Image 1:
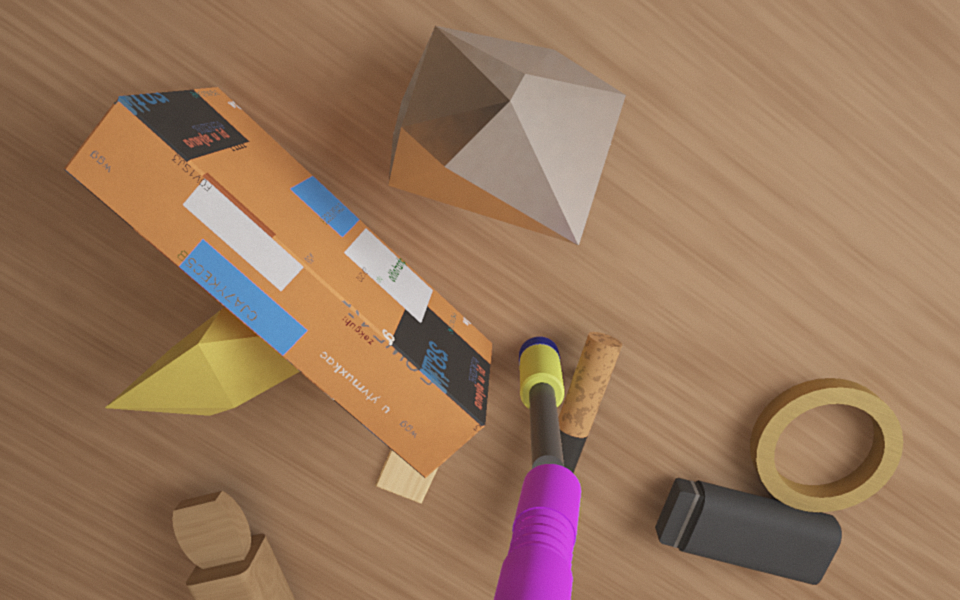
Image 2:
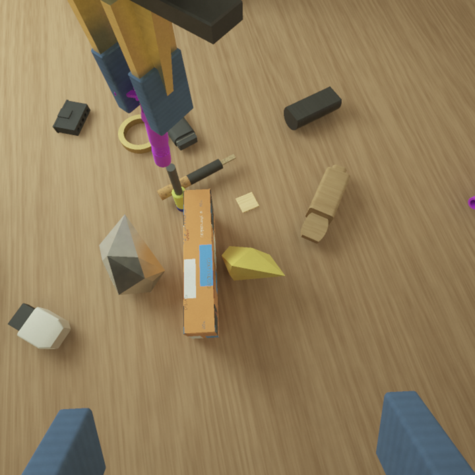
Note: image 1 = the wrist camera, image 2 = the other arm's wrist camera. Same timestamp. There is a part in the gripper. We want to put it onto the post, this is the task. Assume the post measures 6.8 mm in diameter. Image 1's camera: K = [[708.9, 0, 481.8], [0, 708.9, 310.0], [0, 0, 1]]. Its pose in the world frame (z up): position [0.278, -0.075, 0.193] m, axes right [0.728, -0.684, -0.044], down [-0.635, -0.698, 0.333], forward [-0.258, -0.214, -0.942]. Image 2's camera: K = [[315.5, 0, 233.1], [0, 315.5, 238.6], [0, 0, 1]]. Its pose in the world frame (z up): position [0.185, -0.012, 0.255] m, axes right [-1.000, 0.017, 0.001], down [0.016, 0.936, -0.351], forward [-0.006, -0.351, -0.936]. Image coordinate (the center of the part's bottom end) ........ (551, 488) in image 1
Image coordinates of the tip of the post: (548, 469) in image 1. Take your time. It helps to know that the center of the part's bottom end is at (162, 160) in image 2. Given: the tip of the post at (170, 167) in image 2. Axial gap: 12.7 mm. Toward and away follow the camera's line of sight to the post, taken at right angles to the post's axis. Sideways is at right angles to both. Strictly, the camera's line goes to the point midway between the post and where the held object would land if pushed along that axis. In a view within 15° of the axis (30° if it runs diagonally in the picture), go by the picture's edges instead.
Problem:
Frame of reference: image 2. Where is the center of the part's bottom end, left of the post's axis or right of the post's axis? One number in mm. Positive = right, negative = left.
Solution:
-3.4
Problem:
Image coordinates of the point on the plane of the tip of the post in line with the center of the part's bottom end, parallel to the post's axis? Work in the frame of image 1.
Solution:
(548, 453)
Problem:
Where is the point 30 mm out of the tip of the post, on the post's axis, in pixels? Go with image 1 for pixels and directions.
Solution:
(555, 564)
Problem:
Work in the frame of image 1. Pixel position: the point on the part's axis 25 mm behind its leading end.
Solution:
(536, 576)
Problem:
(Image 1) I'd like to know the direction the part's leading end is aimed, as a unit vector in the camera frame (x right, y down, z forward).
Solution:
[0.19, -0.34, 0.92]
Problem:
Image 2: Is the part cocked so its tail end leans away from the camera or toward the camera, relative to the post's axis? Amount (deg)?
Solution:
Toward, 7 deg
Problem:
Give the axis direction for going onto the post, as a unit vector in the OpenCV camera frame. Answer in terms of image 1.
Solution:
[0.04, -0.33, 0.94]
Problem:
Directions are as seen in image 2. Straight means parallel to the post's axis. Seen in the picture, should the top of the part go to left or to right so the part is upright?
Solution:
left
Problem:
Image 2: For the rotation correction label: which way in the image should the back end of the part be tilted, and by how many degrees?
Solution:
Left, 4°
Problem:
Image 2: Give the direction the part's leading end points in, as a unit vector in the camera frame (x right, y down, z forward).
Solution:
[-0.12, 0.26, 0.96]
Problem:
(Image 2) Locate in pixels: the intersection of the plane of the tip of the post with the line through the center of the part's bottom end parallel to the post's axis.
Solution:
(166, 170)
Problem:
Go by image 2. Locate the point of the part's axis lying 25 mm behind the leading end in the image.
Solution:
(158, 139)
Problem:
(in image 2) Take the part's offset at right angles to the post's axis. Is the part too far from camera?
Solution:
No
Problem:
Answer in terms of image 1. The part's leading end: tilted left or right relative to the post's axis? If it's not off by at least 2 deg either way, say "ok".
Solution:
Right
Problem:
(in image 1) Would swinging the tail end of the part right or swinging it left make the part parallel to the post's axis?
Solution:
Right
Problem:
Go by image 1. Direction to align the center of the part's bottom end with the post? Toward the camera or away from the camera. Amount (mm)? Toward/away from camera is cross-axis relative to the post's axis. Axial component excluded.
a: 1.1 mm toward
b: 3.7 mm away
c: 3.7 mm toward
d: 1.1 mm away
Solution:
b
